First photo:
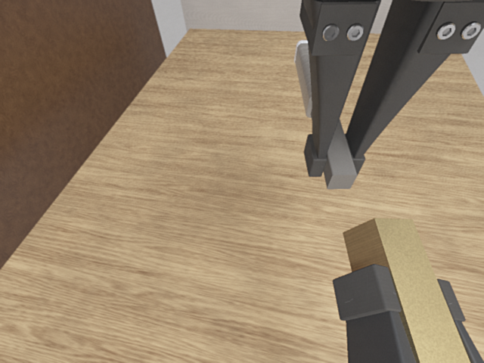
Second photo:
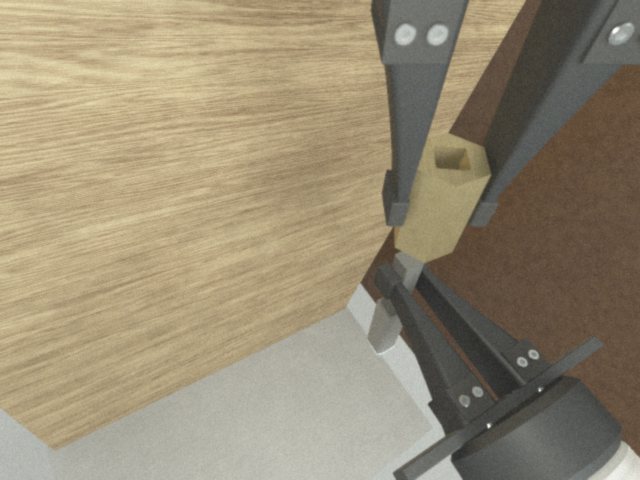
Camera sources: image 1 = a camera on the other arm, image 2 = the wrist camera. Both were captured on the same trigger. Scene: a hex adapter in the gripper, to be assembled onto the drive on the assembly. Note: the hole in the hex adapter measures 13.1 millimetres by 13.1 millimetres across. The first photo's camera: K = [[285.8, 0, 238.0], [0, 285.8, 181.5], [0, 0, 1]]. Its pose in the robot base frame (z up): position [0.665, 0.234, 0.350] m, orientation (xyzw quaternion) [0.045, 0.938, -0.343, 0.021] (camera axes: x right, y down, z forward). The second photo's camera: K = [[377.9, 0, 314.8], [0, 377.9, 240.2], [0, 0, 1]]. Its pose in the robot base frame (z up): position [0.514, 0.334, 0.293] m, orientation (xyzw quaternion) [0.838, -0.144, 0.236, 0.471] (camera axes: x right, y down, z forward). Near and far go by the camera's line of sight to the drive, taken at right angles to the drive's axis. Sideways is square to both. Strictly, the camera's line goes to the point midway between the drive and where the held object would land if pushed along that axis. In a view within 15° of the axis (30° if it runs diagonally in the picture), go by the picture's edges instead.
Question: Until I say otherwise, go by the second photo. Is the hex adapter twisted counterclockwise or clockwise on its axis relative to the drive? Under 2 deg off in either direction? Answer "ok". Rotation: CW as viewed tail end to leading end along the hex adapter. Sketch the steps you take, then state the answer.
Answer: Across its leading end, its midline runs from (394, 234) to (450, 239)
Matched to the drive, that would run from (399, 247) to (443, 226)
So it's rolled about 35° clockwise
Answer: clockwise
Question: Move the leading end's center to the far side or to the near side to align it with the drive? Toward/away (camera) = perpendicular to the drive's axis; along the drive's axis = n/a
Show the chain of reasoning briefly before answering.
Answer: The second photo: leading end at (422, 237), drive at (409, 258)
The first photo: leading end at (377, 233), drive at (341, 182)
Let g be the gap along the axis, d the offset away from the second photo's camera, and s the offset to the right in the second photo
s ≈ 2.2 mm
In the second photo it looks 11.7 mm out along the axis: 0.6 g + 0.8 d - 0.01 s = 11.7
In the first photo it looks 24.8 mm out along the axis: 0.84 g + 0.13 d - 0.53 s = 24.8
Solving: g = 32.4 mm, d = -9.7 mm
Answer: far side
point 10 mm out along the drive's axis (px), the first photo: (345, 198)
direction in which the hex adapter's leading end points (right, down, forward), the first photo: [0.00, -0.81, 0.58]
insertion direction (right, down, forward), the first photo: [0.00, -0.81, 0.58]
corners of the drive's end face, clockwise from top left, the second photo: (394, 254), (411, 246), (425, 261), (407, 270)
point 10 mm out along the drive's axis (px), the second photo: (413, 248)
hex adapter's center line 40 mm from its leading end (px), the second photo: (444, 177)
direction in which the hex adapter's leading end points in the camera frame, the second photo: [0.00, 0.60, 0.80]
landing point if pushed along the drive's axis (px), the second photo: (409, 272)
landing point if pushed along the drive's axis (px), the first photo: (358, 173)
